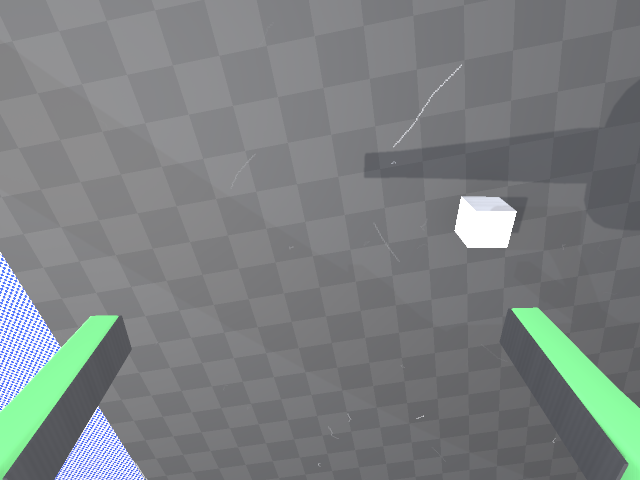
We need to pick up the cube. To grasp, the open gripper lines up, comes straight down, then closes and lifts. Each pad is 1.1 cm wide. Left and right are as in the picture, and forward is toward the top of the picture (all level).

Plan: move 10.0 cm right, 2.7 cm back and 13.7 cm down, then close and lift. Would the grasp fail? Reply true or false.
false
